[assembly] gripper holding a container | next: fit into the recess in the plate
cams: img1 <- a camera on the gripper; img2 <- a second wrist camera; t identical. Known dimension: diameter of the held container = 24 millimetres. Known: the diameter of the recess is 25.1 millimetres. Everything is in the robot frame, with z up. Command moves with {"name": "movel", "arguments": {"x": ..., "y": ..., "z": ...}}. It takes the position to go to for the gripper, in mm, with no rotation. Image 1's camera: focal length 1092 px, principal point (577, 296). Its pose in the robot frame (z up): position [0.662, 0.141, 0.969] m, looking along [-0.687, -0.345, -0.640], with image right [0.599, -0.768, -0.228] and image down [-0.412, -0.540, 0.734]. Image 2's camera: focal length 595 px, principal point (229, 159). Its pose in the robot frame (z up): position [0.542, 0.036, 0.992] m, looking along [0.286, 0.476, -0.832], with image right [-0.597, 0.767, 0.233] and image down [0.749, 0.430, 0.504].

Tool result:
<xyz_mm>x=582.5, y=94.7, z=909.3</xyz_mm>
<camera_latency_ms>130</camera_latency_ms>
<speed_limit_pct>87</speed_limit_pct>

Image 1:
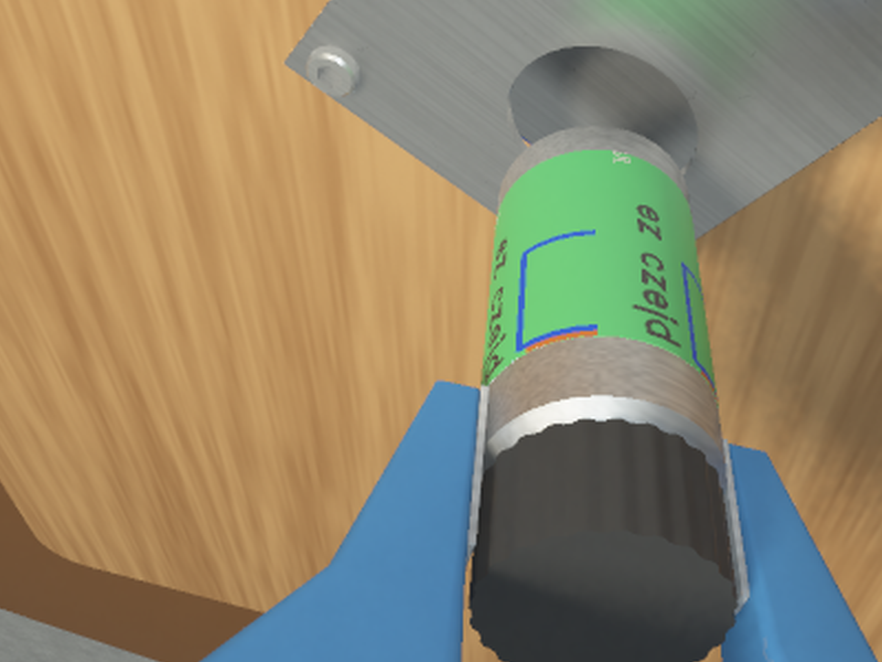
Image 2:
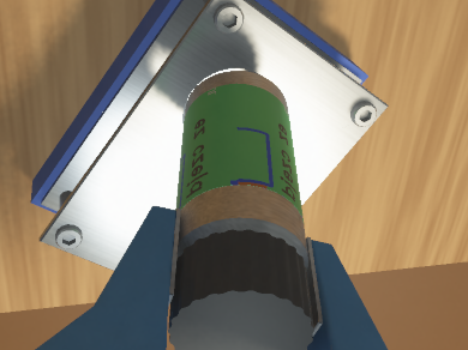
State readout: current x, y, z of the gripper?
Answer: x=582.5, y=94.7, z=909.3

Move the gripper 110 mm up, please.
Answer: {"name": "movel", "arguments": {"x": 582.5, "y": 94.7, "z": 1019.3}}

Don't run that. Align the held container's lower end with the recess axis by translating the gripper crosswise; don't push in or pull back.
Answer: {"name": "movel", "arguments": {"x": 586.2, "y": 98.6, "z": 909.3}}
